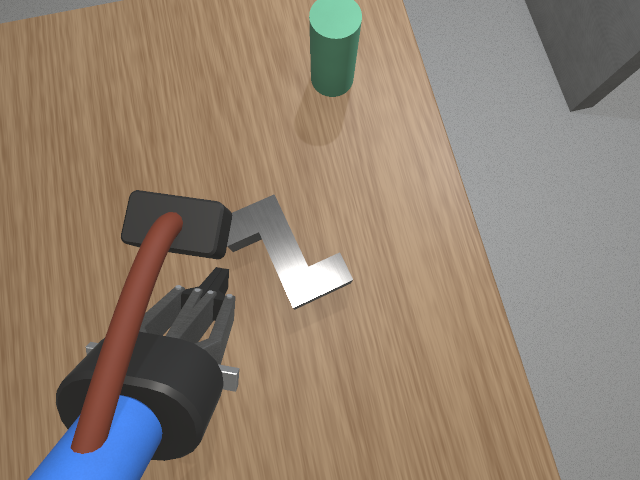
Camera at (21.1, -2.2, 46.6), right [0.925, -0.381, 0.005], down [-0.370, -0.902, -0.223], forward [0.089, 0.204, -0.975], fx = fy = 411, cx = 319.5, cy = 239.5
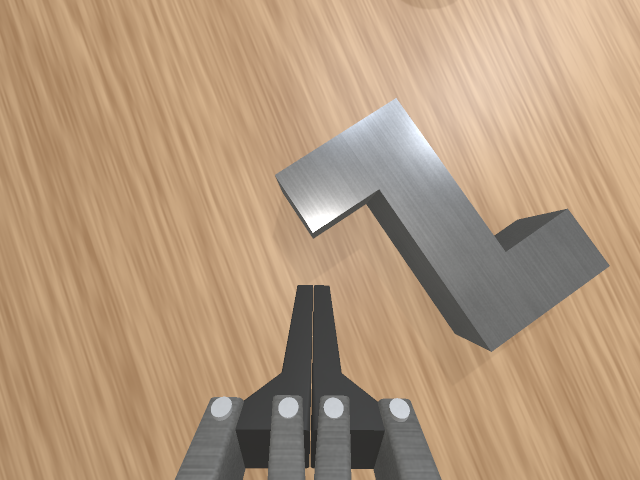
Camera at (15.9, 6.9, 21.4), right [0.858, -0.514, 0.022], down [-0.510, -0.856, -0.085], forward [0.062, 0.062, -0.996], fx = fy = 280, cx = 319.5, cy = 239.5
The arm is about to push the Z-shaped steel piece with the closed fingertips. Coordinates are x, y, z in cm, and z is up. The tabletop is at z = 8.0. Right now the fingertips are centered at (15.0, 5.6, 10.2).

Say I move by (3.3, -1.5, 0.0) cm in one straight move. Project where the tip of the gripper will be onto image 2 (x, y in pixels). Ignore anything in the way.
(404, 294)

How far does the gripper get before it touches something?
All the way
